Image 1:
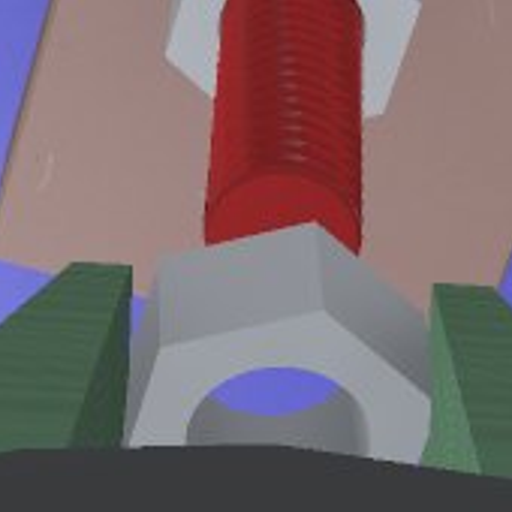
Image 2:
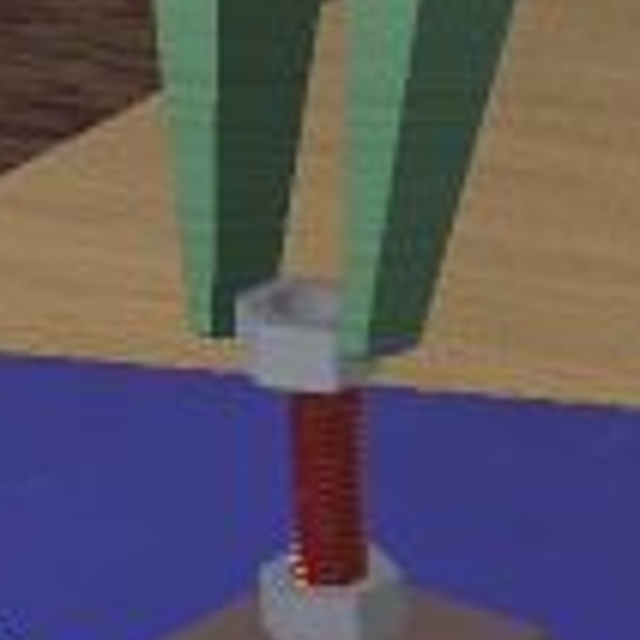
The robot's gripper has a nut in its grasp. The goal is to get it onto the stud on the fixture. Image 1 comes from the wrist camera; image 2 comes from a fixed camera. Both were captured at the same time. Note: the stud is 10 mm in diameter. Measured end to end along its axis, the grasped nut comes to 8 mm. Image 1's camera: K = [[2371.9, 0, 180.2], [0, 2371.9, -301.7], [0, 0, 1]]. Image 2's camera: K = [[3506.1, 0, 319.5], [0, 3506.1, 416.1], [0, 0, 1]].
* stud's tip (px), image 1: (282, 237)
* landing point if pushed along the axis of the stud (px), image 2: (308, 405)
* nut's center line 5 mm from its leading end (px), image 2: (308, 329)
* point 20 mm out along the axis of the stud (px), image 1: (271, 462)

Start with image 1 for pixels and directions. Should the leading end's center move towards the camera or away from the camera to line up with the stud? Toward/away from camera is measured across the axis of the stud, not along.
towards

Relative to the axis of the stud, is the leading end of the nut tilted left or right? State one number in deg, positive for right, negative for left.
-4

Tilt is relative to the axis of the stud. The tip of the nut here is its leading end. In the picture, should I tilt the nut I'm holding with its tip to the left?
No
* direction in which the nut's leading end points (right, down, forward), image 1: [-0.01, -0.39, 0.92]
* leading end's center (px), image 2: (307, 366)
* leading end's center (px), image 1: (271, 344)
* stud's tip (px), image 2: (324, 394)
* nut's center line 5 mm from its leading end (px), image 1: (275, 400)
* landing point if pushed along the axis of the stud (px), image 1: (274, 290)

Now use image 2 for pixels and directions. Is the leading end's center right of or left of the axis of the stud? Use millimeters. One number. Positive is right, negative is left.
-2.1

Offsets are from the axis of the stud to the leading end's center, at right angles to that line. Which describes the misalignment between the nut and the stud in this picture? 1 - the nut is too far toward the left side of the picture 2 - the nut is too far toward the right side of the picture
1
